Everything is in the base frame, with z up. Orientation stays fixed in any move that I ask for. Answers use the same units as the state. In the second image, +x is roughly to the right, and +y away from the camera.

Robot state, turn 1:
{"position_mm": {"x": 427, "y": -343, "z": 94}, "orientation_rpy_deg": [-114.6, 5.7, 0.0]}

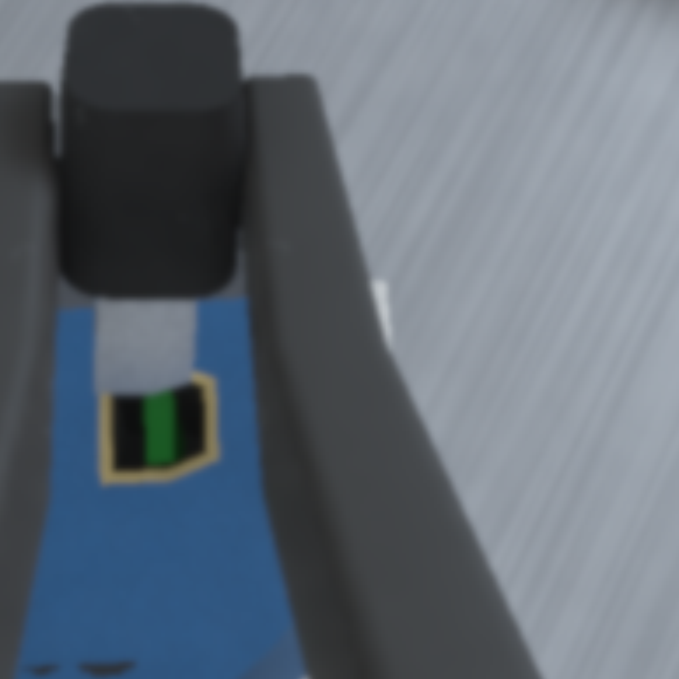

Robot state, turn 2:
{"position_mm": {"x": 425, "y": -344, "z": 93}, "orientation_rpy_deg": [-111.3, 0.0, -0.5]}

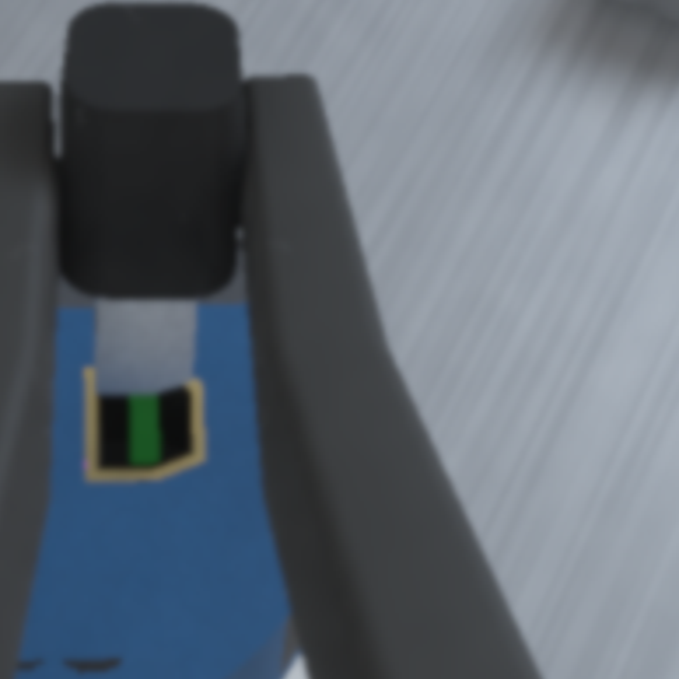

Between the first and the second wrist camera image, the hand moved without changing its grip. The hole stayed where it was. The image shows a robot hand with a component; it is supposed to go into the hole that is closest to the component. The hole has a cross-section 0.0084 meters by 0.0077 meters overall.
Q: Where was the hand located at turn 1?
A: {"x": 427, "y": -343, "z": 94}
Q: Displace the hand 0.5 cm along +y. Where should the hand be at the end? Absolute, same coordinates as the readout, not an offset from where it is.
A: {"x": 425, "y": -339, "z": 93}
